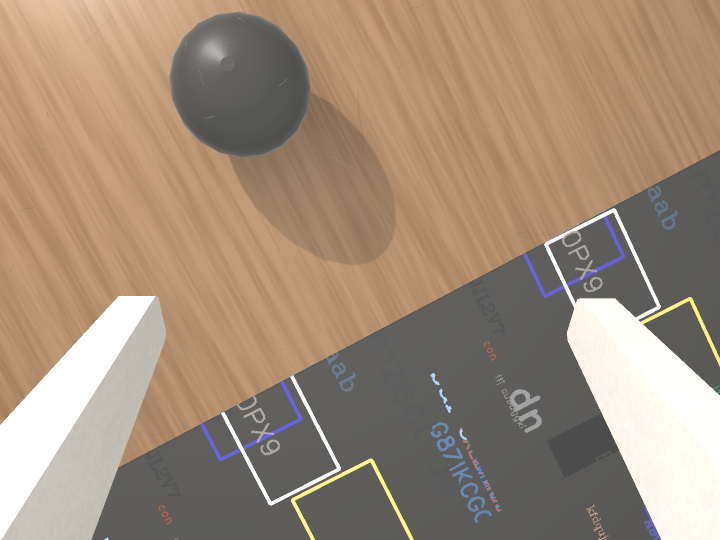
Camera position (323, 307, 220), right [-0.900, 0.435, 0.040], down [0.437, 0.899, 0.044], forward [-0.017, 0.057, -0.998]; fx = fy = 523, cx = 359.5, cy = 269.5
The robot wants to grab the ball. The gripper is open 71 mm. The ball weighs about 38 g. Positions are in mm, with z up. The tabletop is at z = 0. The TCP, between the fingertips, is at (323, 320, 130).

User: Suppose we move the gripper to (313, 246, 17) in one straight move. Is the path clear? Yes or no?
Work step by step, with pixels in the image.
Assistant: Path of the gripper's tip: (370, 315) to (292, 92)
Height above the table: 130 mm to 17 mm
After 107 mm, a finger hits the ball at (192, 103).
Answer: No

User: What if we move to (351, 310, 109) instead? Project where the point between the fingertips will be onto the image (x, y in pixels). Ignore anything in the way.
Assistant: (223, 322)

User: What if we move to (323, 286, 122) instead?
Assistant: (287, 144)

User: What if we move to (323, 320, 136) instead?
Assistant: (372, 321)

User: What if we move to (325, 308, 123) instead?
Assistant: (330, 257)
